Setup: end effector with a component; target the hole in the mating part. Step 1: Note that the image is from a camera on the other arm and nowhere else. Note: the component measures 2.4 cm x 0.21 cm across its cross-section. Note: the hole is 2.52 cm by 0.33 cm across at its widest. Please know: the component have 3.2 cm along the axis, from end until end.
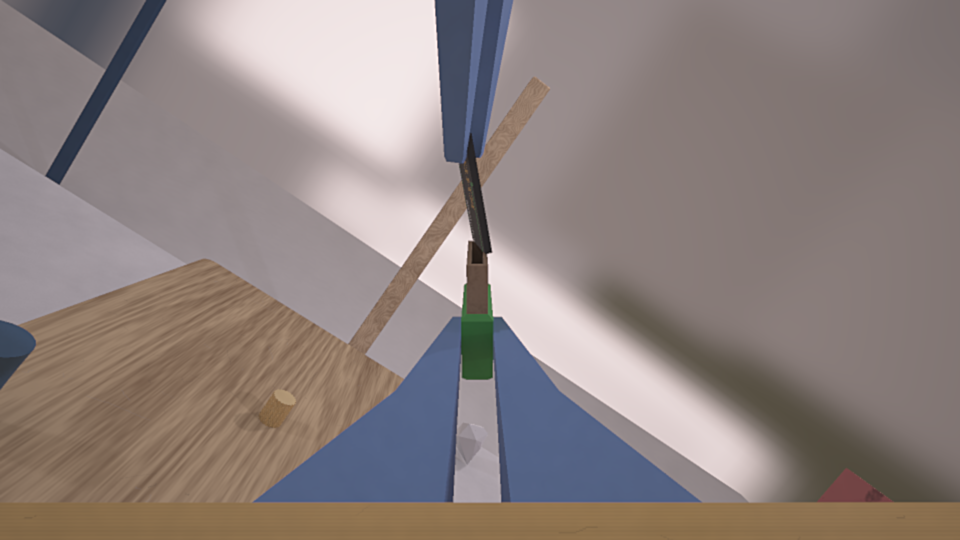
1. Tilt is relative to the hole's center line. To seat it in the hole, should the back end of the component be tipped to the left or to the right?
right
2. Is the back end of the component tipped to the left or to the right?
left
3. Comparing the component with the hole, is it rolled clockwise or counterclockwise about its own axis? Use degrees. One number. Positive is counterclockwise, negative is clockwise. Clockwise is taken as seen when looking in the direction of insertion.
9.1
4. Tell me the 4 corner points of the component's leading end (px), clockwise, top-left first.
(472, 239), (478, 238), (492, 253), (485, 254)
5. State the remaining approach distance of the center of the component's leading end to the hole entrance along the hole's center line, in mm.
1.4 mm
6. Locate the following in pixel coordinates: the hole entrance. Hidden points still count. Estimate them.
(477, 251)
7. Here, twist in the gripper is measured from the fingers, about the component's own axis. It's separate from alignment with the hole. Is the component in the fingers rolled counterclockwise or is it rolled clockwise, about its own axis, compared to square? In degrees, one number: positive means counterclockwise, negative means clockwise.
23.6
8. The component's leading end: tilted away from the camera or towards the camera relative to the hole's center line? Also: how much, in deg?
2.3 degrees towards
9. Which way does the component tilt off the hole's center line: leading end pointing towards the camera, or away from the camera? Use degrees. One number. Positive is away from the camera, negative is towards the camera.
-2.3
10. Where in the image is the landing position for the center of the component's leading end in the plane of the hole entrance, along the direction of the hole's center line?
(481, 250)
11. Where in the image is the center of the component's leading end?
(481, 245)
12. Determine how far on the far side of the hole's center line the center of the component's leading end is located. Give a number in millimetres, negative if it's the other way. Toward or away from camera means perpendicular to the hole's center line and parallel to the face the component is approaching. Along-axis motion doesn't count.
1.5
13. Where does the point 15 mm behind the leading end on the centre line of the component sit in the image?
(472, 195)
